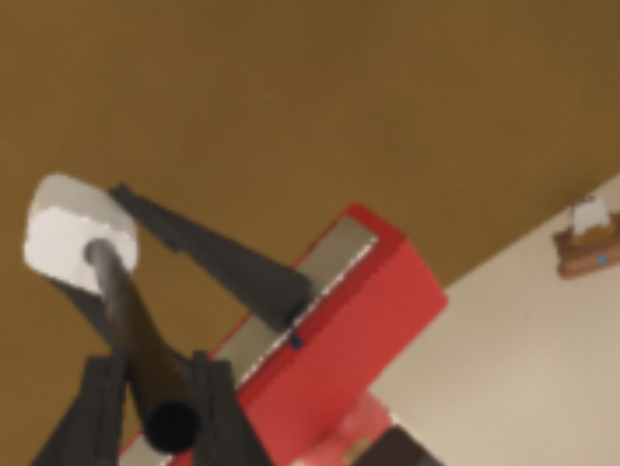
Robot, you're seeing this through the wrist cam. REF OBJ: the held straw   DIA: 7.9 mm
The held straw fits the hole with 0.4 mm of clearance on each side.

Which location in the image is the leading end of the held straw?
[102, 252]

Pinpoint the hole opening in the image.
[97, 253]

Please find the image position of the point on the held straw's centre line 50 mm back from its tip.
[118, 290]

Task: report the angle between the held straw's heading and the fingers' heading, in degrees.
14°

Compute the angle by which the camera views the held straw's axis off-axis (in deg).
10°

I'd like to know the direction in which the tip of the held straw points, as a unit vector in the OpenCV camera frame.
[-0.13, -0.30, 0.94]

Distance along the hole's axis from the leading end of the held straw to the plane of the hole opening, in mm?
Hard to tell from this far: roughly 0 to 8 mm. A closer look would settle it.

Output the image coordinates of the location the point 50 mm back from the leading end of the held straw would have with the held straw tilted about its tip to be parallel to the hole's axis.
[109, 333]

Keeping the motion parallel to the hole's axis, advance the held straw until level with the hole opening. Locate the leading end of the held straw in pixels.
[102, 251]

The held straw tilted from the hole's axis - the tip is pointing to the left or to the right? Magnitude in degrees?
Left, 3°

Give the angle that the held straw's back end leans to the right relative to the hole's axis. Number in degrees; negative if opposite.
3

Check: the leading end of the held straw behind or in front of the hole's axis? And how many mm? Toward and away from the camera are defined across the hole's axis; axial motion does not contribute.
In front, 0.5 mm

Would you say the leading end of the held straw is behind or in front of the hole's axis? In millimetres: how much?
In front, 0.5 mm

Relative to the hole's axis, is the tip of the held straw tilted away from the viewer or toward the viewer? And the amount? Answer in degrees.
Away, 11°

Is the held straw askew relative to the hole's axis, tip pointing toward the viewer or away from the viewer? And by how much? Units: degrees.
Away, 11°
